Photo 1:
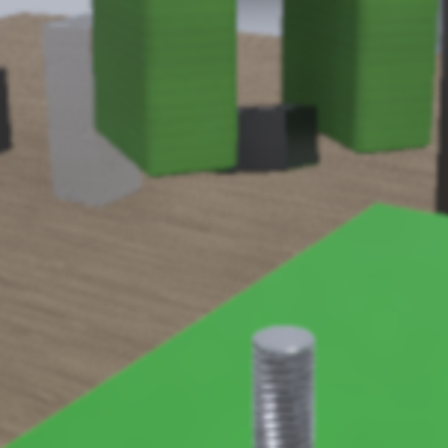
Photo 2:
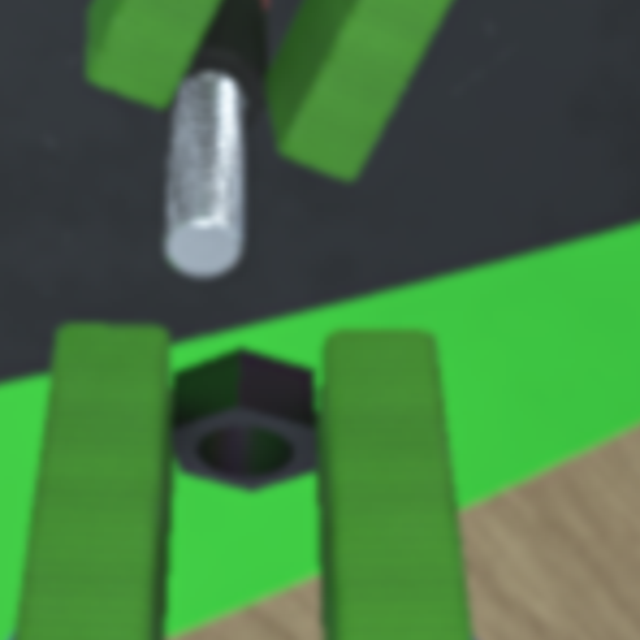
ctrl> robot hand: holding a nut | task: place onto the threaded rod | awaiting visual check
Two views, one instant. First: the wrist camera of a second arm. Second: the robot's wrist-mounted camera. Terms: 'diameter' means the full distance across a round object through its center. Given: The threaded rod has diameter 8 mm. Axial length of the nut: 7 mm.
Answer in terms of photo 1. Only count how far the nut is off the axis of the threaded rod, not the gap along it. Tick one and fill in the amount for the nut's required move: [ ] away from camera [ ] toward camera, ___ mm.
Away from camera, 4.5 mm

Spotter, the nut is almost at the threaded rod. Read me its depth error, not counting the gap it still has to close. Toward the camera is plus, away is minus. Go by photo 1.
+4.5 mm

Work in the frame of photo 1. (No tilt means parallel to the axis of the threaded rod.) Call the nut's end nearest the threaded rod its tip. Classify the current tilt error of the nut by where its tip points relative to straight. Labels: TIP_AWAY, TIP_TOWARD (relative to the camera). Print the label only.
TIP_TOWARD

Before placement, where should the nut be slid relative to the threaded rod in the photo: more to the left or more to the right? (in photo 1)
It should be slid more to the right.

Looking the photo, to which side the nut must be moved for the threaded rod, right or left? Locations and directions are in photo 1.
Right
